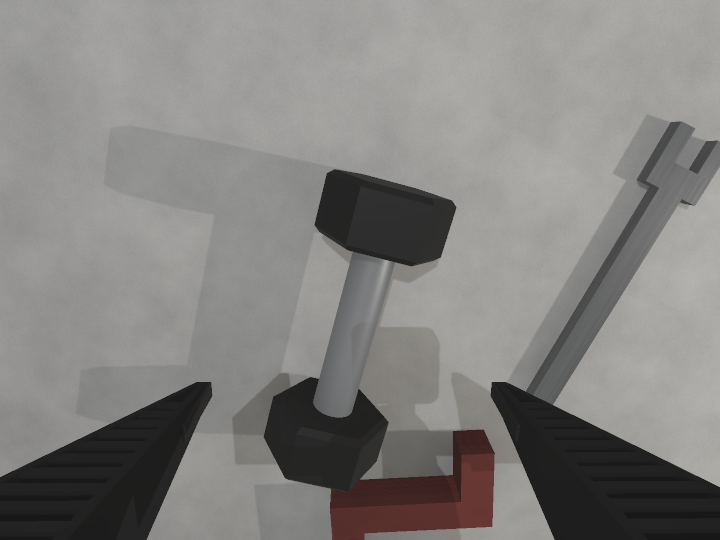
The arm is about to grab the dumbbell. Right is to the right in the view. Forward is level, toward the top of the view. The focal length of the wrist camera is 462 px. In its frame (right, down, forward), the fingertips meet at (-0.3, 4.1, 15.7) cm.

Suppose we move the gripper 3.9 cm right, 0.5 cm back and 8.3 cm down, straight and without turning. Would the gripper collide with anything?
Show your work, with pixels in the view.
Path of the gripper's tip: (352, 388) to (427, 315)
Height above the table: 13.5 cm to 5.2 cm
Nothing is in the way.
Answer: No

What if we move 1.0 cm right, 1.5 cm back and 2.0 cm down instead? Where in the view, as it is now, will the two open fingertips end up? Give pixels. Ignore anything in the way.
(255, 396) and (497, 396)

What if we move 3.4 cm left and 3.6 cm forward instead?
(96, 287) and (394, 288)

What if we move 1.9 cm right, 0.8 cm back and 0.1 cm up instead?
(267, 411) and (544, 411)

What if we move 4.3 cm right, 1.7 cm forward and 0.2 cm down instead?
(338, 340) and (619, 340)

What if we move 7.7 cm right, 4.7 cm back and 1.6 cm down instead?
(425, 472) and (660, 472)

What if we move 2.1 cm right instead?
(274, 388) and (551, 388)

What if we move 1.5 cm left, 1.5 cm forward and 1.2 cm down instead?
(174, 334) and (441, 335)
